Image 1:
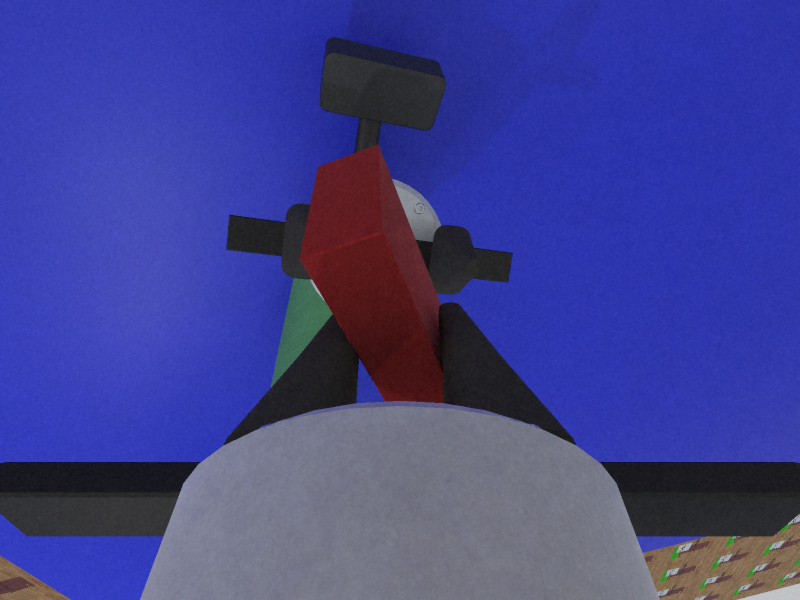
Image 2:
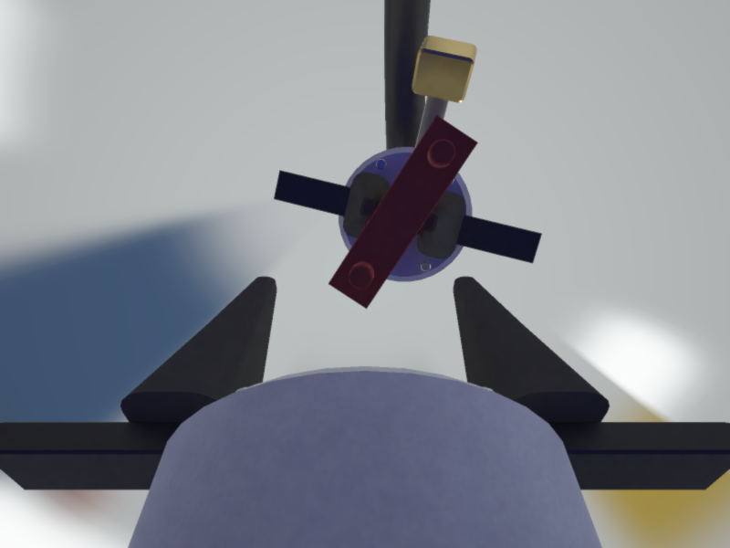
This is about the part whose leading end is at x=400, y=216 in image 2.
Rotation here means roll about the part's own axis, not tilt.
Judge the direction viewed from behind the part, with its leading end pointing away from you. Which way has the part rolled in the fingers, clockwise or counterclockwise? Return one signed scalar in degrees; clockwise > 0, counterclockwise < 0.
-19.4
